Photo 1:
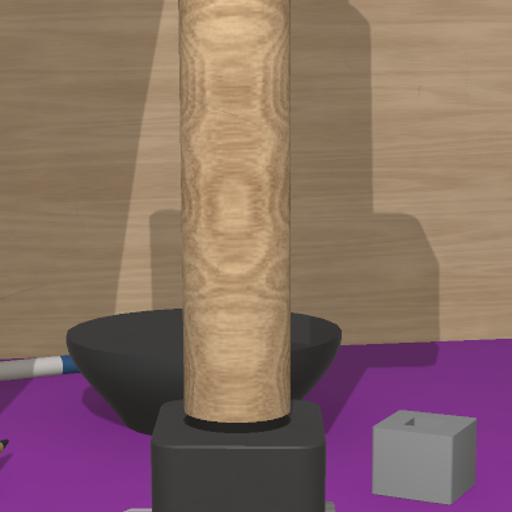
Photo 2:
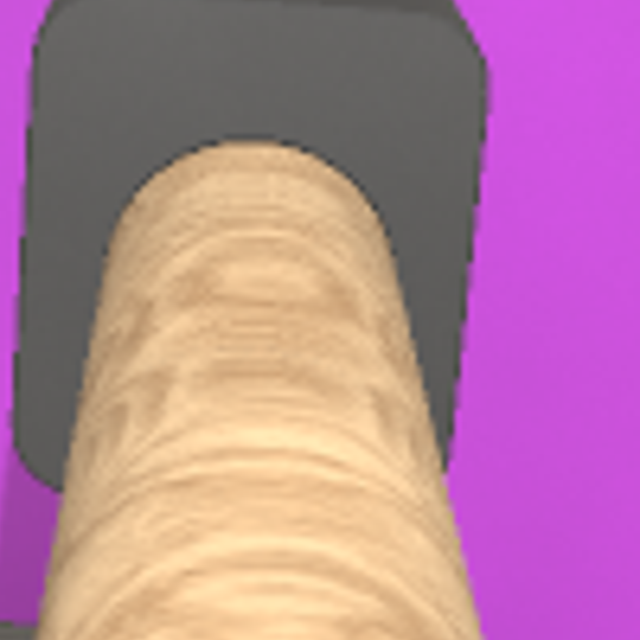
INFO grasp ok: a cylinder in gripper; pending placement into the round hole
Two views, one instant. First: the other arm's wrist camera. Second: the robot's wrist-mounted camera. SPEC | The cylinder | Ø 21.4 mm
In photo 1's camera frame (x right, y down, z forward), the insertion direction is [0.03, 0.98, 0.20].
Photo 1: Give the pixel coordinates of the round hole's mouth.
[237, 419]
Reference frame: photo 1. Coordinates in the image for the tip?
[237, 409]
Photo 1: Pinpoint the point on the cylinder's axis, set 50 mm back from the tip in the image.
[235, 160]
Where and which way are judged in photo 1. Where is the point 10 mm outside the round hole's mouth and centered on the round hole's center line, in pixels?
[236, 371]
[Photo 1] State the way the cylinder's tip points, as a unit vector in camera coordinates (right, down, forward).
[0.03, 0.98, 0.20]
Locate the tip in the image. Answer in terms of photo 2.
[249, 286]
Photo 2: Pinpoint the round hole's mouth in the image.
[249, 281]
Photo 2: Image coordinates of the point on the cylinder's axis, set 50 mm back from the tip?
[254, 490]
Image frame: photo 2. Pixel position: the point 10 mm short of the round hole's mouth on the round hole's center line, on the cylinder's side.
[250, 314]
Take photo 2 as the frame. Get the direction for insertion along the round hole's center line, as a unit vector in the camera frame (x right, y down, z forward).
[0.00, -0.32, 0.95]
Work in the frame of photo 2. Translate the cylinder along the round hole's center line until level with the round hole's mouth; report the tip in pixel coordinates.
[249, 279]
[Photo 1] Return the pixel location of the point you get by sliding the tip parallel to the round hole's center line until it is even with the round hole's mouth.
[237, 419]
